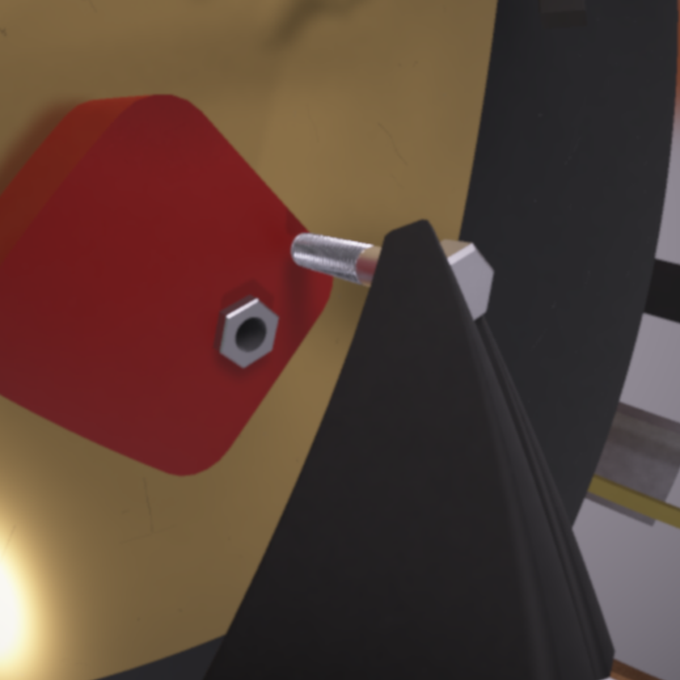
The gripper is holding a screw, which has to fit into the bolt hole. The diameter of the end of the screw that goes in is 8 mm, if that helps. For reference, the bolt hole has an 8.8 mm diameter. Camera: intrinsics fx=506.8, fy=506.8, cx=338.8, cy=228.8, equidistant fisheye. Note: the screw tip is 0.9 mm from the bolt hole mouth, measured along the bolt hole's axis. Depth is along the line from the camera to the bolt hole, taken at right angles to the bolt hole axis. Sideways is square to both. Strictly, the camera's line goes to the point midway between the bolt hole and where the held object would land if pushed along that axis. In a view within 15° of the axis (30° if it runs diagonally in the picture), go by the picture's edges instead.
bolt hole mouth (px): (251, 334)
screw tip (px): (305, 249)
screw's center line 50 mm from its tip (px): (464, 289)
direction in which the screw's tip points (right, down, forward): [-0.55, -0.09, 0.83]
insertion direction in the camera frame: [-0.68, -0.20, 0.70]
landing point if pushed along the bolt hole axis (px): (302, 248)
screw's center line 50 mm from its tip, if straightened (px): (493, 314)
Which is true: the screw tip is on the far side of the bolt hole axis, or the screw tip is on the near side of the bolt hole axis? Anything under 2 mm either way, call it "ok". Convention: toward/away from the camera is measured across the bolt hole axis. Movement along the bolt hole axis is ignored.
far side
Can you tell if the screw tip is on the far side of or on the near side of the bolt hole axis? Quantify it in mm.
far side, 2.8 mm
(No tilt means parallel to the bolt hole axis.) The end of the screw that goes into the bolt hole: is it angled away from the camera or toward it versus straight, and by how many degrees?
Away from the camera, 12°
